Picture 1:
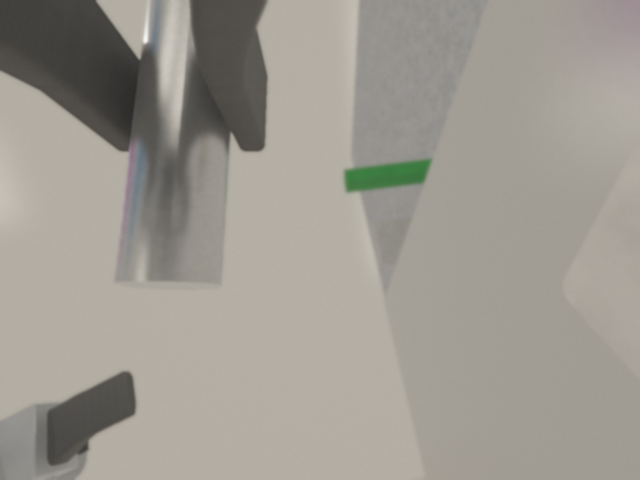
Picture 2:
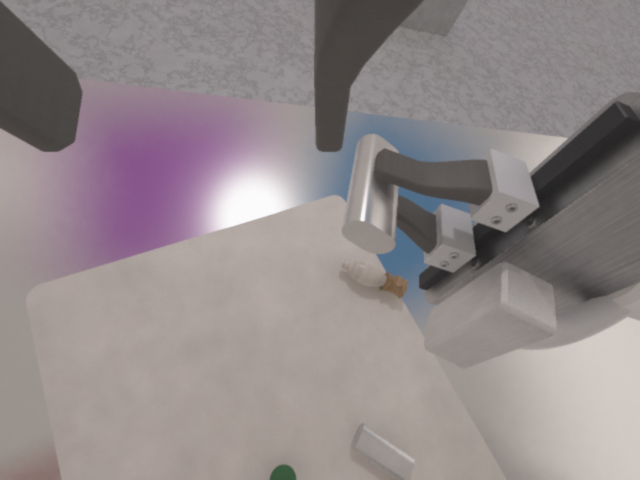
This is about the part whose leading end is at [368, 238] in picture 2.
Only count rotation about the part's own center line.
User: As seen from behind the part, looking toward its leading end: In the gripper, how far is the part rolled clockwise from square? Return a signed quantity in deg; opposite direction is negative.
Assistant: -19
